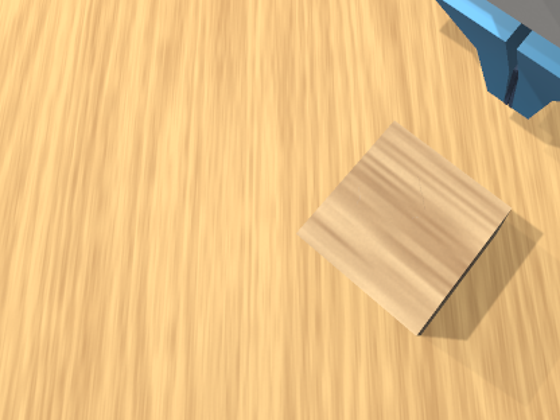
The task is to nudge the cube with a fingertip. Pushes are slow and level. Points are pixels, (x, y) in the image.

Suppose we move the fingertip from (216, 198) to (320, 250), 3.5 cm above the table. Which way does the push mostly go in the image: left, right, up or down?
right

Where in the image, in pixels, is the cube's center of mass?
(408, 234)

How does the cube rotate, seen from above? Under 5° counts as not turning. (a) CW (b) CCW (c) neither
b
